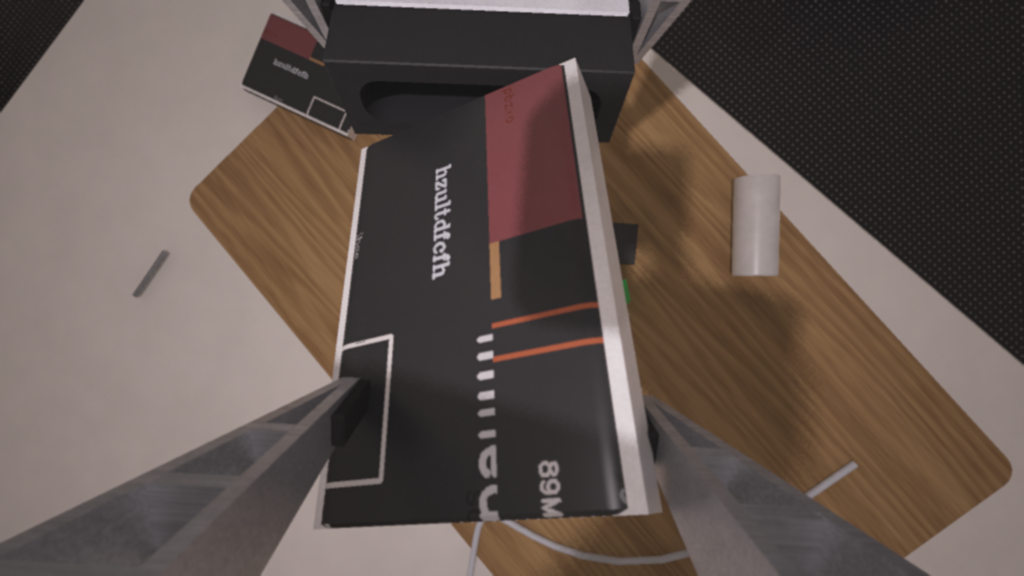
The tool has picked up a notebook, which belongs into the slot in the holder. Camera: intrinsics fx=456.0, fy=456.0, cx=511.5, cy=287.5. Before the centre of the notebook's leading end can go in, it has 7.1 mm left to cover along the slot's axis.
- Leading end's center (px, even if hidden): [468, 125]
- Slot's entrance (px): [481, 106]
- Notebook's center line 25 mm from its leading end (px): [469, 195]
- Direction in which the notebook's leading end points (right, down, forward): [-0.05, -0.90, 0.44]
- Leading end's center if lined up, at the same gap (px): [480, 126]
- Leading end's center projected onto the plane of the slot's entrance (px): [469, 105]
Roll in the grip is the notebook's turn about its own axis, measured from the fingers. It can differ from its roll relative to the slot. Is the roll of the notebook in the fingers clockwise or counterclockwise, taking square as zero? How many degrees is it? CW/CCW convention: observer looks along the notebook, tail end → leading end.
27.6° counterclockwise
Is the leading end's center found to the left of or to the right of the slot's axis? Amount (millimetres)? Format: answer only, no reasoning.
4 mm left
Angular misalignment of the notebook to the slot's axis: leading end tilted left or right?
Left
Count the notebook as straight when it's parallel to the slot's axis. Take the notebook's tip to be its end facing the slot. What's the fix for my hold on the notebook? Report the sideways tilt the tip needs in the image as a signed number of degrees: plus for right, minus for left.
2.8°
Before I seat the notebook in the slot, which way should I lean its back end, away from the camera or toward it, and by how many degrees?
Away from the camera, by 6.5 degrees.
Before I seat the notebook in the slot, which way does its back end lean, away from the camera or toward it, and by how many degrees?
Toward the camera, by 6.5 degrees.
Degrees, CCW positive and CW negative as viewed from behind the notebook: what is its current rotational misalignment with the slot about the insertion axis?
27.1°
